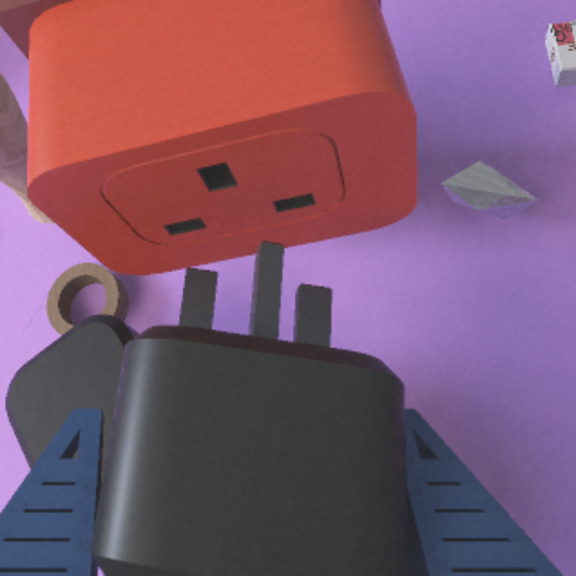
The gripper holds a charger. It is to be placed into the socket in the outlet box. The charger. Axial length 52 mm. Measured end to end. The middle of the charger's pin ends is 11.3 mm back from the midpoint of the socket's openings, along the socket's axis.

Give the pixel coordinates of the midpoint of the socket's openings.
[227, 195]

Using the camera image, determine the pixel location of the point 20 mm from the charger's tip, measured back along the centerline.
[255, 375]

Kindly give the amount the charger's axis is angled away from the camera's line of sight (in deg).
70.0

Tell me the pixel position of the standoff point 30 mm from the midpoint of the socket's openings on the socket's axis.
[253, 360]

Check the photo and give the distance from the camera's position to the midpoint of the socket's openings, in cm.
12.8 cm

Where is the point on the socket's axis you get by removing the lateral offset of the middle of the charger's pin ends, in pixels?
[236, 252]

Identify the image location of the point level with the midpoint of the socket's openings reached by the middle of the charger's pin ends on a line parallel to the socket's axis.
[254, 208]

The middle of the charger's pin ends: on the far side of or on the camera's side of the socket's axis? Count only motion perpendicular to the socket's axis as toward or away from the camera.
Far side

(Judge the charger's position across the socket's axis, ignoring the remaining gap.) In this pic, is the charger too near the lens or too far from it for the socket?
Too far

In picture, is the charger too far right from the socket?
Yes

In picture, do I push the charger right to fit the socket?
No

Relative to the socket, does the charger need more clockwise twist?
No.

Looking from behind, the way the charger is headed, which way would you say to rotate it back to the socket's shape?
Counterclockwise.
